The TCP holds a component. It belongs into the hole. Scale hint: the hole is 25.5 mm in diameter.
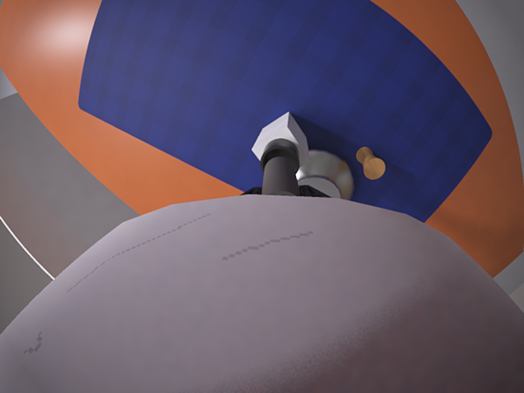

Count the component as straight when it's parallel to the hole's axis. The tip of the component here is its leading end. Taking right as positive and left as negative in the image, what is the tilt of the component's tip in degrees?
-4.2°
